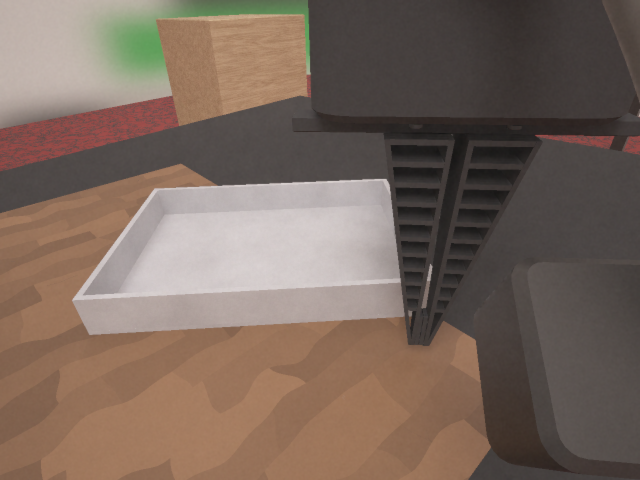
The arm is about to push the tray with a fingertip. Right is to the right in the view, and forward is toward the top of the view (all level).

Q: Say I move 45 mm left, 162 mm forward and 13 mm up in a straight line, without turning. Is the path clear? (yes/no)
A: no
